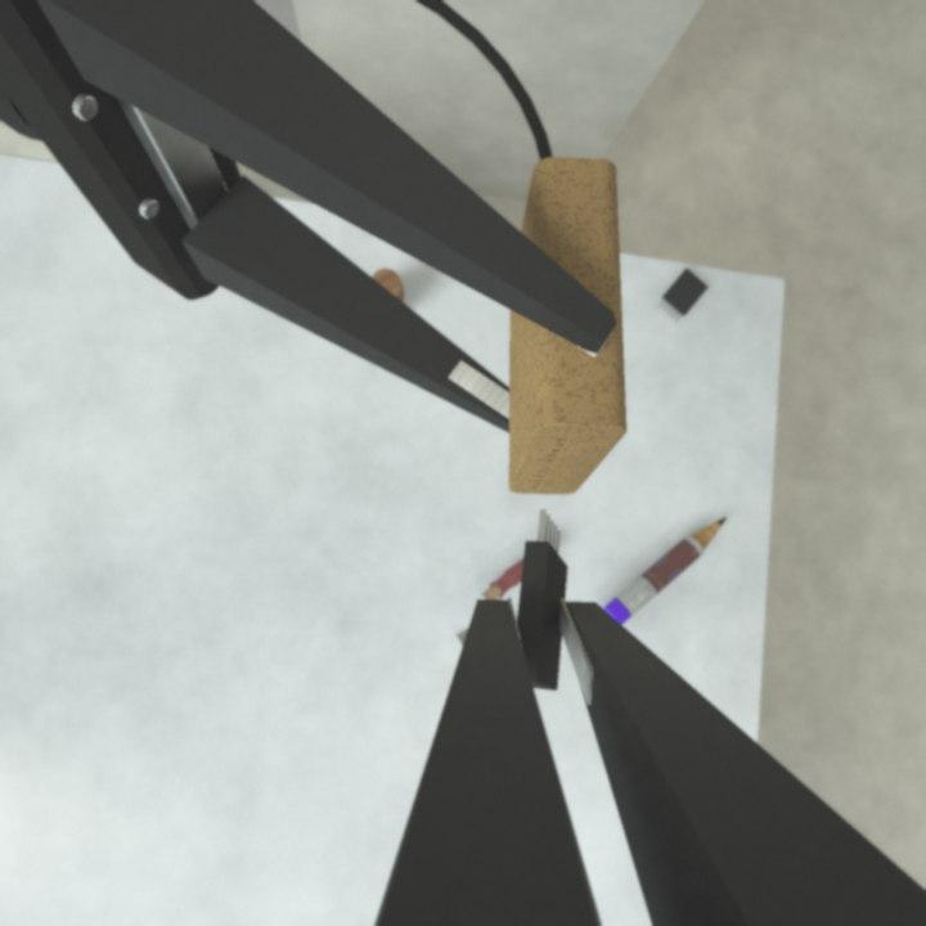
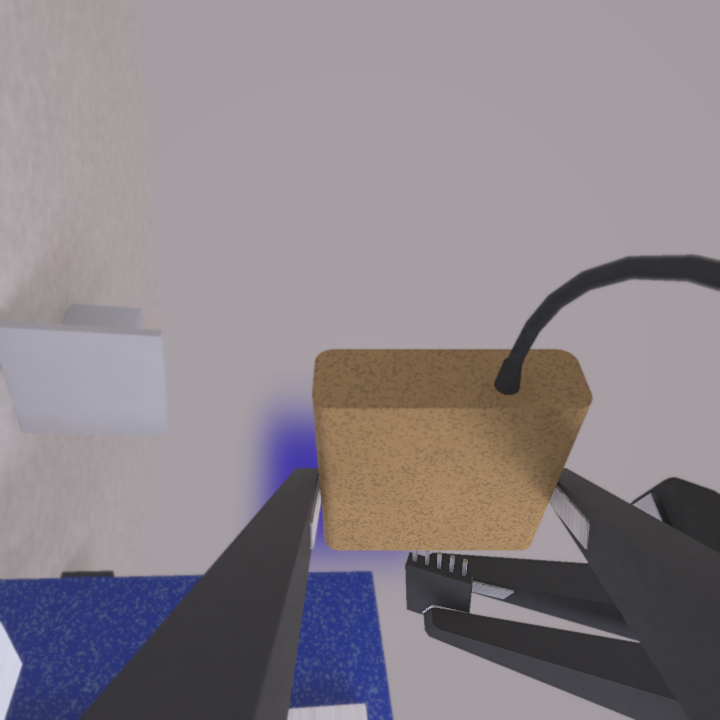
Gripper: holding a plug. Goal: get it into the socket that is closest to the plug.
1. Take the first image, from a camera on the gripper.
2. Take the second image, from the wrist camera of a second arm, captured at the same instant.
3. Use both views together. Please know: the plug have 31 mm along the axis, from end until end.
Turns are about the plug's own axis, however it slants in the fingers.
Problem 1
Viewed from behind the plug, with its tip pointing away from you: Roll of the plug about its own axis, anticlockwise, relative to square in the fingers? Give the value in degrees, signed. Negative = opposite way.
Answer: +20
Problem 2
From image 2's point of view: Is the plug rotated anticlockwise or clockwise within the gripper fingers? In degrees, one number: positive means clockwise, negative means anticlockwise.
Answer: +20
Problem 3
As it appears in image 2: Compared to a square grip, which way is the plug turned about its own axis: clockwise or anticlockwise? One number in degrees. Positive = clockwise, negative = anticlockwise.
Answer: +20
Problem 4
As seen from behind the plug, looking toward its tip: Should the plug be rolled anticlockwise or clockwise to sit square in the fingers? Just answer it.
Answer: Clockwise
